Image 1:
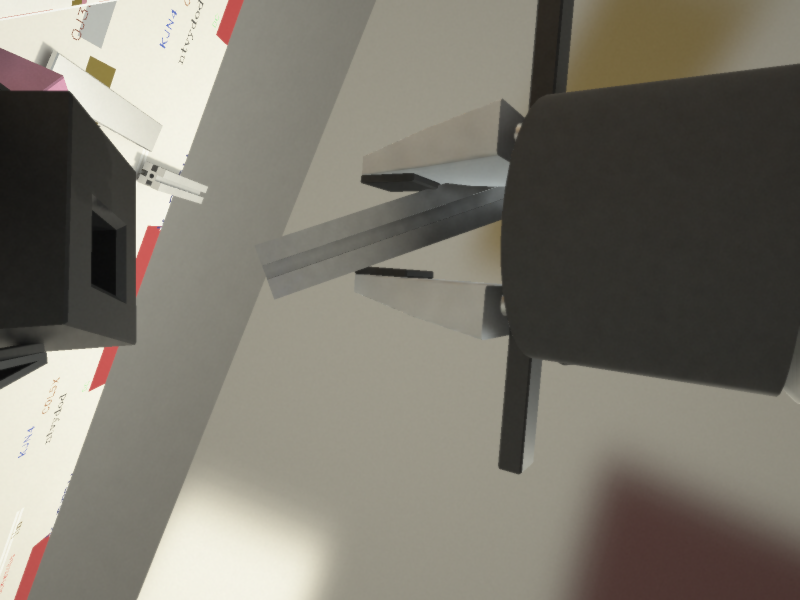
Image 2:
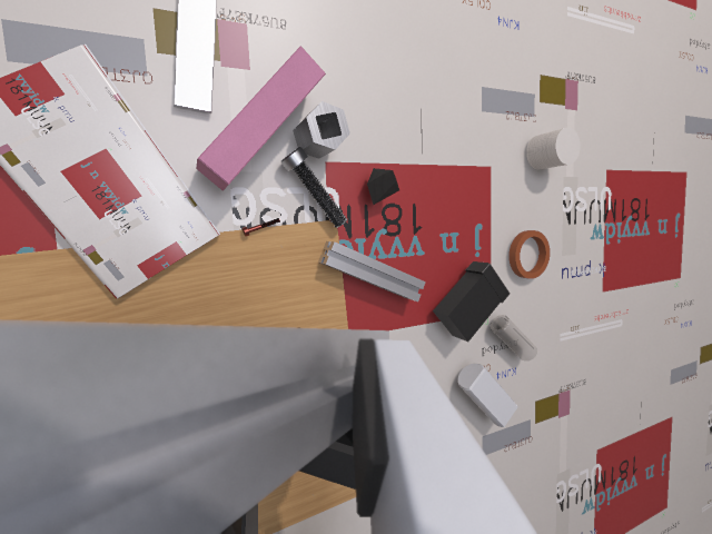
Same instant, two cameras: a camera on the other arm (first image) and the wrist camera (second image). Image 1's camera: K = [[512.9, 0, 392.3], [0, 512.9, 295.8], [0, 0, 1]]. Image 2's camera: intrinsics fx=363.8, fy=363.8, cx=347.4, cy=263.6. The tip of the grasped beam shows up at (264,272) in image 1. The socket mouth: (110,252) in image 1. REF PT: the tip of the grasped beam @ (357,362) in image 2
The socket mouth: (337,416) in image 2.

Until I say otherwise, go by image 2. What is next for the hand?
Swing the grasped beam's tail end 16 degrees right and 5 degrees toward the bottom of the picture, pivoting on its tip. Twist it 15 degrees clockwise, as seen from its tail end. Shift the grasped beam 7 mm left and 22 mm toward the bottom of the picture. Then guide it straight in.
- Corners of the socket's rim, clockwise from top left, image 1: (95,204), (124,229), (123,295), (94,280)
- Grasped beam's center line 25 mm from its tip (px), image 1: (349,243)
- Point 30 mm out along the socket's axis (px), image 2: (327,457)
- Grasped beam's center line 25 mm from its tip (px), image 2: (314,373)
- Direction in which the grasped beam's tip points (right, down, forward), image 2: [0.32, 0.18, 0.93]
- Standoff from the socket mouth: 31 mm
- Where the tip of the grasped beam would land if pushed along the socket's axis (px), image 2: (359,345)
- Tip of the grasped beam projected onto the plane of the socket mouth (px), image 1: (144,279)
